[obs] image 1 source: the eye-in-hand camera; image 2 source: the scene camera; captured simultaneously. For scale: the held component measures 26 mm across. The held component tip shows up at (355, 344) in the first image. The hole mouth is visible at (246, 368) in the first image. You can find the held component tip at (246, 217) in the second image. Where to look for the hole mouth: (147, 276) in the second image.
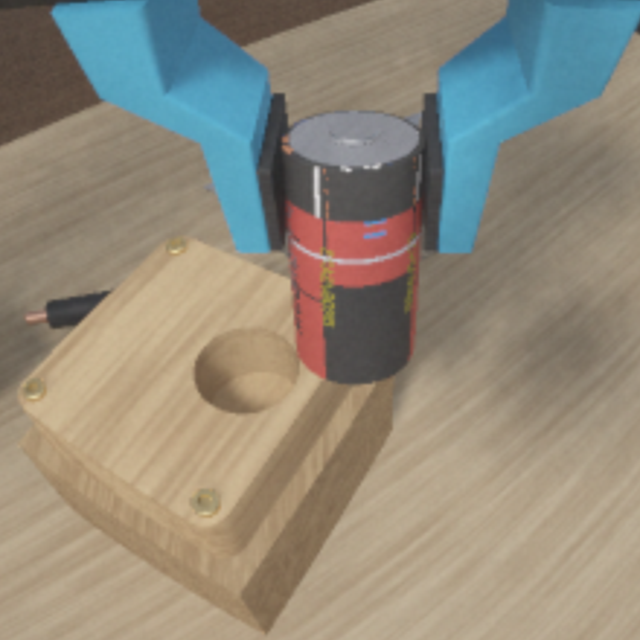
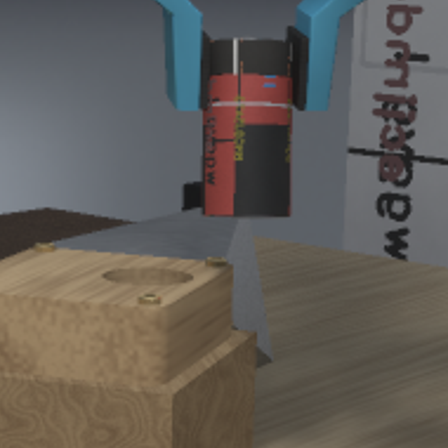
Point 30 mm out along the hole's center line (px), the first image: (226, 288)
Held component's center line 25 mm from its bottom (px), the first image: (354, 251)
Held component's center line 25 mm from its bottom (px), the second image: (247, 130)
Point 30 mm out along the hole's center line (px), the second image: (149, 174)
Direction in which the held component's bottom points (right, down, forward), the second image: [-0.01, 1.00, 0.10]
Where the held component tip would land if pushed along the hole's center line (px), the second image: (244, 279)
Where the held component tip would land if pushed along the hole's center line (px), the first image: (357, 390)
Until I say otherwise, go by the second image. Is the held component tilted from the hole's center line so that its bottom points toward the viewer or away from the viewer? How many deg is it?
9.8° toward
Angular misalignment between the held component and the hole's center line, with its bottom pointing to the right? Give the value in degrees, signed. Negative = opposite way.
1.0
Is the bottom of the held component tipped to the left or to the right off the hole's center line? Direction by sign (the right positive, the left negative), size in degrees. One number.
1.0
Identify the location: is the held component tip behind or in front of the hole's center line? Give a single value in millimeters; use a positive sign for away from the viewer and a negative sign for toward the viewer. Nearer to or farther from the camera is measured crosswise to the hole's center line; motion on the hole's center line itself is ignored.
-1.2
